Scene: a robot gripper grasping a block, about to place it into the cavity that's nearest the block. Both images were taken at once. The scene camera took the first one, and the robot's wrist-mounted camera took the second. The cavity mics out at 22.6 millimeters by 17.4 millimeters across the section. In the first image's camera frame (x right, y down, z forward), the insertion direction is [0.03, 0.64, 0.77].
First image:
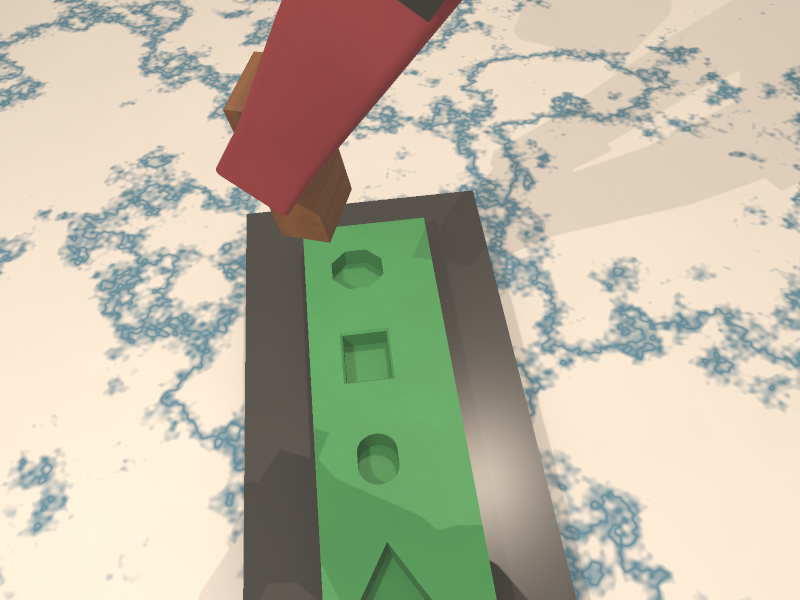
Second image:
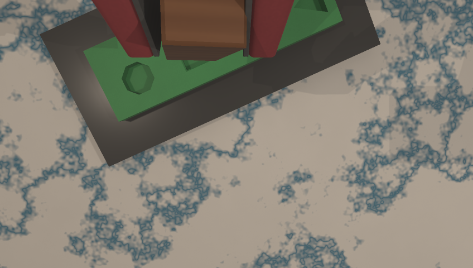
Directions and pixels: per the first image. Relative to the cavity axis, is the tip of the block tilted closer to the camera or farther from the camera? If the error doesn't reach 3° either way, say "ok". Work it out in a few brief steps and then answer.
Tip at (318, 213)
10 mm back along its center line: (310, 193)
If it were straight, that would be at (314, 189)
The difference has a component of 2.6 px closer to the camera
At about 2.25 px/mm, that's 2.6 / 2.25 = 1.2 mm
Its rear end leans asin(1.2 / 10) = 7° that way, so its tip points farther from the camera
Answer: farther
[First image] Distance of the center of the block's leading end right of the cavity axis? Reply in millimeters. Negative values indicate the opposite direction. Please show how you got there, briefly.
Tip at (318, 213), cavity at (366, 354)
Gap along the axis ≈ 77.8 mm
Pushed straight in, it lands at (340, 359)
Its miss has a component of 26.2 px left
Scale that way ≈ 2.6 px/mm
Offset = 26.2 / 2.6 = 10.1 mm
Answer: -10.1
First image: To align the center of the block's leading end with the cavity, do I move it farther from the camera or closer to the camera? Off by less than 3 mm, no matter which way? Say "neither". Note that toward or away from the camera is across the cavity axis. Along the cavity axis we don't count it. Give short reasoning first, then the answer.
Tip at (318, 213), cavity at (366, 354)
Gap along the axis ≈ 77.8 mm
Pushed straight in, it lands at (340, 359)
Its miss has a component of 0.8 px closer to the camera
Scale that way ≈ 2.1 px/mm
Offset = 0.8 / 2.1 = 0.4 mm
Answer: neither
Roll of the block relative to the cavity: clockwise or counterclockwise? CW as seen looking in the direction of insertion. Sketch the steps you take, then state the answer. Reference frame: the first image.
Across its tip, its midline runs from (297, 210) to (338, 216)
Matched to the cavity, that would run from (296, 218) to (340, 209)
So it's rolled about 24° clockwise
Answer: clockwise
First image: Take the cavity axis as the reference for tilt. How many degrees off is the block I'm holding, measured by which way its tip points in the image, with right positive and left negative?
8°
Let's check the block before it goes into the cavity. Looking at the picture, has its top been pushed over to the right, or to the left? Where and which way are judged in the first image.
Left
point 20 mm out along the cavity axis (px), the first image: (363, 323)
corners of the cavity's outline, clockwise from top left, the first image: (342, 334), (386, 329), (392, 376), (346, 381)
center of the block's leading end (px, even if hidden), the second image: (191, 41)
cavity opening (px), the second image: (196, 52)
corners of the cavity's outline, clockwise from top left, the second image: (176, 46), (205, 33), (215, 57), (186, 70)
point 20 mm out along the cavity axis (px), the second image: (193, 46)
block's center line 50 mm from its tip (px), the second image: (203, 16)
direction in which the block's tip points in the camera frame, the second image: [-0.21, -0.19, 0.96]
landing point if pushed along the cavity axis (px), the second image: (202, 64)
